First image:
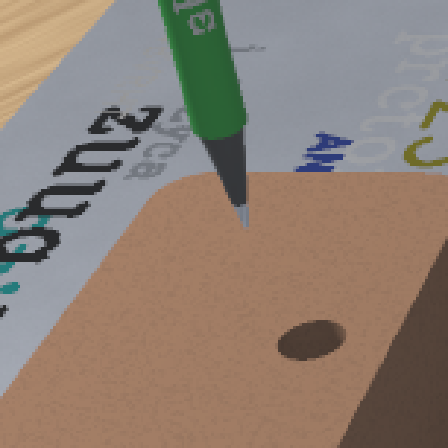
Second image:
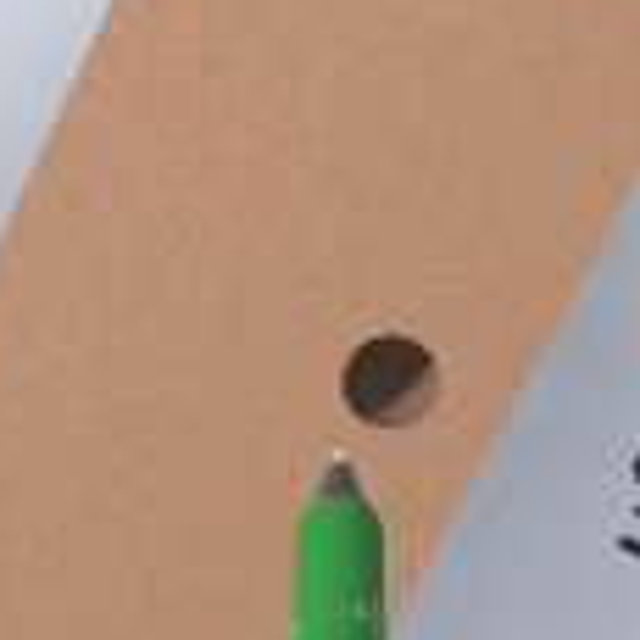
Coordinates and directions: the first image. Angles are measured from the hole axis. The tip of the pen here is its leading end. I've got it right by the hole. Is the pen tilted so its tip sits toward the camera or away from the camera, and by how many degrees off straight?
Tip away from the camera, 4.8°
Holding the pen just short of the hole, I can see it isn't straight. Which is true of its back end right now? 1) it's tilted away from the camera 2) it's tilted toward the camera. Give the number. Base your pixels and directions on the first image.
2
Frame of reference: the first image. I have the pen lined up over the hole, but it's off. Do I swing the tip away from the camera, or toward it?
Toward the camera.
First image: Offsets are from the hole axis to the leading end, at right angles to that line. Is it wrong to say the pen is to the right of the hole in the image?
Yes
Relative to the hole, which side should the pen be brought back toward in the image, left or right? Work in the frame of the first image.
Right
